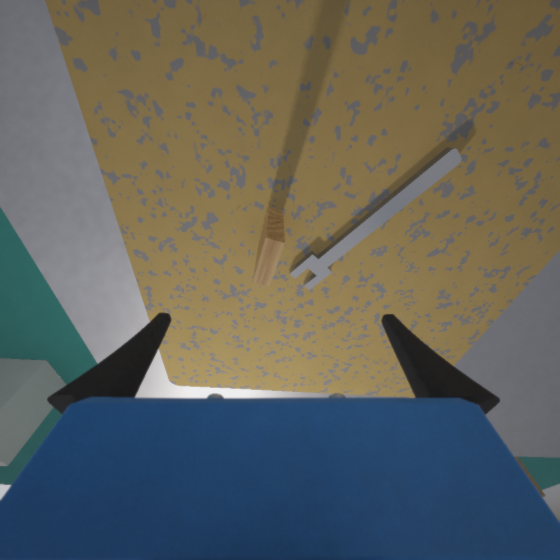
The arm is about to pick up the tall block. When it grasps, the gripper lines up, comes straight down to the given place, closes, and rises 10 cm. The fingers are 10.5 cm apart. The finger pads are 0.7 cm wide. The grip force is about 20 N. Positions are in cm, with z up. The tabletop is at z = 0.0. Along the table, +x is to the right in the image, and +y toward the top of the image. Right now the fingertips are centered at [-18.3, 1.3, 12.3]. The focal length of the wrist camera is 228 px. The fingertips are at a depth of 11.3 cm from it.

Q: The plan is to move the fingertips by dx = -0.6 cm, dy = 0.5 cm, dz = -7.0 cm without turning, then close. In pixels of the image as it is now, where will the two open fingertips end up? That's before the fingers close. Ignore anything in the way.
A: [197, 243] and [340, 245]

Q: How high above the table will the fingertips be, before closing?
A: 5.3 cm

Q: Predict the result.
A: It's held firmly, and lifts cleanly.

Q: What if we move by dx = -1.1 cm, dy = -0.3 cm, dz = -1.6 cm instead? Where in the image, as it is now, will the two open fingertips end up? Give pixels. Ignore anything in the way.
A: [163, 300] and [349, 301]

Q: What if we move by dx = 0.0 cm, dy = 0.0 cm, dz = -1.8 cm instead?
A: [183, 293] and [369, 294]

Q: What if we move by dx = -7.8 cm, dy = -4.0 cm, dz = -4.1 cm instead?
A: [101, 317] and [243, 318]

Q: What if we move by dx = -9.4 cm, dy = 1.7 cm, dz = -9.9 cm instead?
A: [94, 214] and [226, 215]

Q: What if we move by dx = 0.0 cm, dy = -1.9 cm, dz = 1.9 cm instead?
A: [166, 374] and [386, 374]

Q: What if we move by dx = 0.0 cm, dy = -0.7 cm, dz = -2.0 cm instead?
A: [187, 300] and [366, 302]

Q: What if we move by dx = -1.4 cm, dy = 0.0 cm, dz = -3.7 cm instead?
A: [170, 274] and [337, 276]

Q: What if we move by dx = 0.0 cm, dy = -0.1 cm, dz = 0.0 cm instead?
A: [171, 318] and [381, 319]
